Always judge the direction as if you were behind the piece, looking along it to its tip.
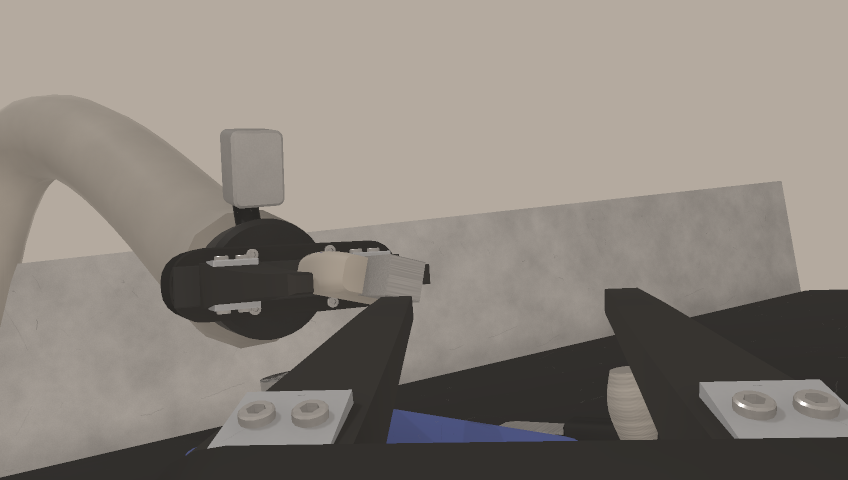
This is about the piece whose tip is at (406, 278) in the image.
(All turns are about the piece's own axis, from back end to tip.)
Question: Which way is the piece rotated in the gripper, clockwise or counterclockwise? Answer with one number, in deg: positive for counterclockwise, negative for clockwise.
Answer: 14.5
